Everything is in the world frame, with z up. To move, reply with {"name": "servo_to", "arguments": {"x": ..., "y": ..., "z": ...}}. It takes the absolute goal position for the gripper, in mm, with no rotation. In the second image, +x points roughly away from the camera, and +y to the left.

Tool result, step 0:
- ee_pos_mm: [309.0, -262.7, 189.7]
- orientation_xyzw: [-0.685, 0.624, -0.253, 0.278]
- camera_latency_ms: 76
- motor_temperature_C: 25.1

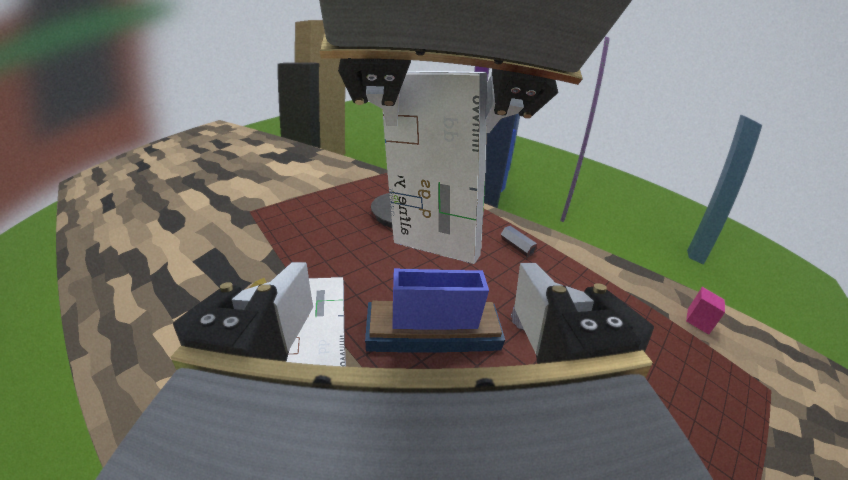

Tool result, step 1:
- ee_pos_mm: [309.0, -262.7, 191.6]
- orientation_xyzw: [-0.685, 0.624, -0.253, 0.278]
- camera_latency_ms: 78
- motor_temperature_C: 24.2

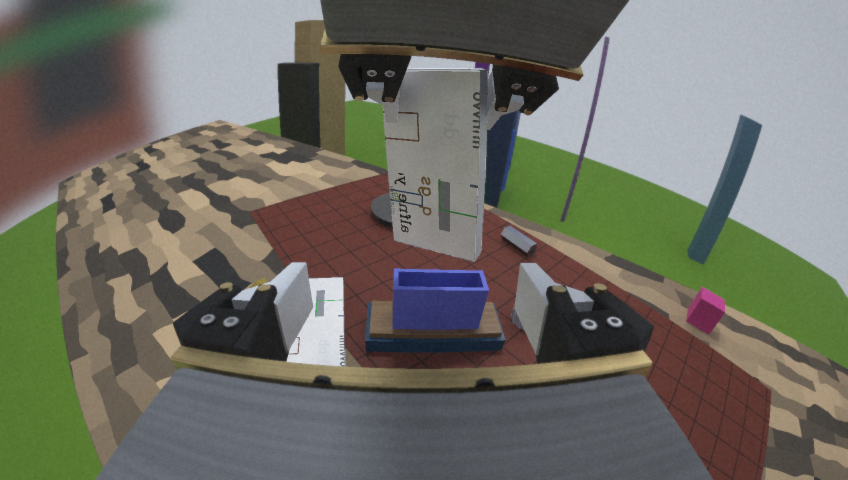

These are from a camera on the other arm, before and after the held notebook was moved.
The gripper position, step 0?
[309.0, -262.7, 189.7]
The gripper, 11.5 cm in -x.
{"name": "servo_to", "arguments": {"x": 194.0, "y": -262.7, "z": 191.6}}
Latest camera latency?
78 ms
